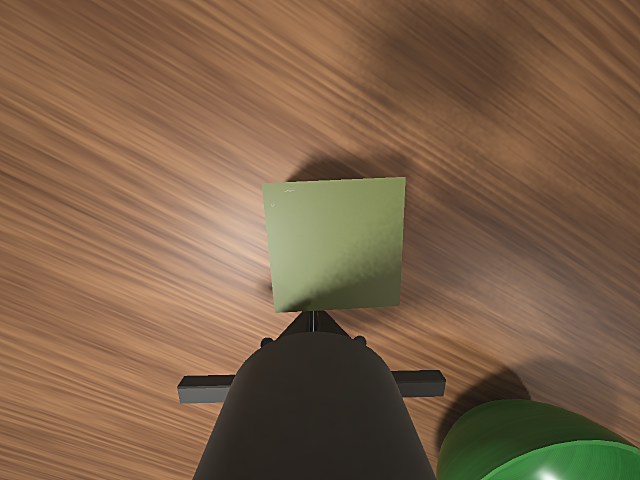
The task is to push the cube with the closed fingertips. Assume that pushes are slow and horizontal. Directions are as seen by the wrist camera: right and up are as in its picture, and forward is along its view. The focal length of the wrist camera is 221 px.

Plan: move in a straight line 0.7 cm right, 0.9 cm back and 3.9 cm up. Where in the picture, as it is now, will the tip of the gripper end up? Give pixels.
[325, 251]

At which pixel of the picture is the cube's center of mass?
[330, 235]

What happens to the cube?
It slides along with almost no turn.

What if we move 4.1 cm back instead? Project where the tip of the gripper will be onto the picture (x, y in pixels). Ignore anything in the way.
[311, 339]

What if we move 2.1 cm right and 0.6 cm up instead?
[346, 302]

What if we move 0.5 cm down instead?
[313, 319]

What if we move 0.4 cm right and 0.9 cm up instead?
[320, 297]
